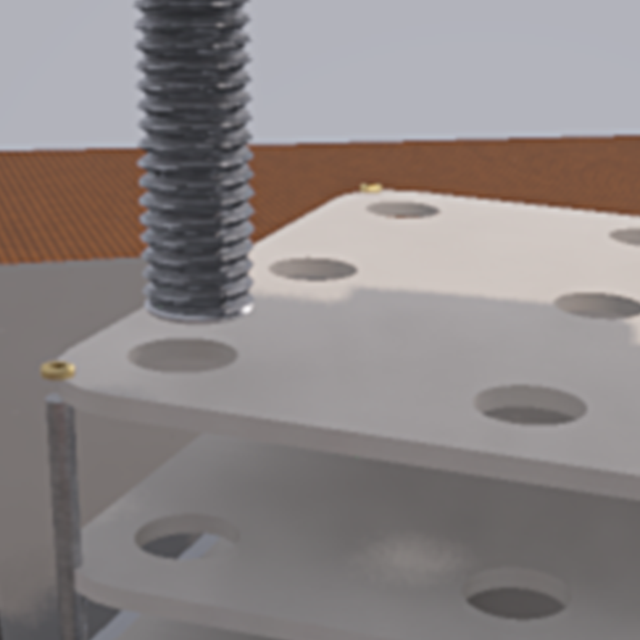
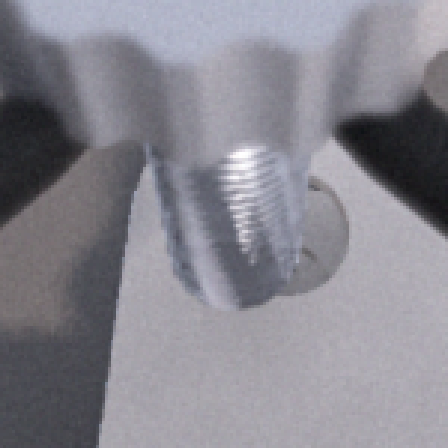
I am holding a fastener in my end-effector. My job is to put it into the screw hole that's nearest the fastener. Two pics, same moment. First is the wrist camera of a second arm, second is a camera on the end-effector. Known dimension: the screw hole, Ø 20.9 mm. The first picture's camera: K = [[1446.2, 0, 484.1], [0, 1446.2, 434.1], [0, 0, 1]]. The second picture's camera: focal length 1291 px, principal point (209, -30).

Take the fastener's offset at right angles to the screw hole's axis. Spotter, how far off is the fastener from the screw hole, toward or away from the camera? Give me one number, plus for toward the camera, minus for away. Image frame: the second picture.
+6.9 mm

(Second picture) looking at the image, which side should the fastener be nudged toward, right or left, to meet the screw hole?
right

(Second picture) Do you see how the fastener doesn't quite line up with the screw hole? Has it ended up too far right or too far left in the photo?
It's ended up too far left.
